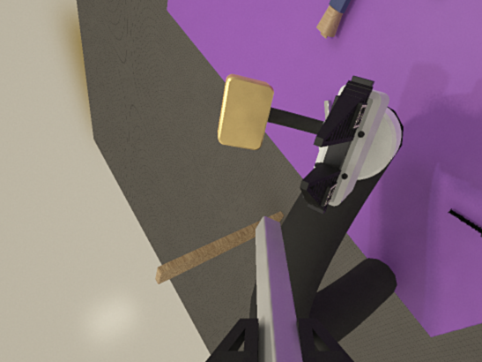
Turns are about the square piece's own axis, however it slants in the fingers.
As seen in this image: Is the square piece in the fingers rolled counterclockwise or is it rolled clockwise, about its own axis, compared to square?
clockwise
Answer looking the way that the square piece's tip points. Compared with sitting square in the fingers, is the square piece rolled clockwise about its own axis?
yes
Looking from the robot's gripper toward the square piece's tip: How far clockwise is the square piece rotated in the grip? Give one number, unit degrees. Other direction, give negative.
+27.9
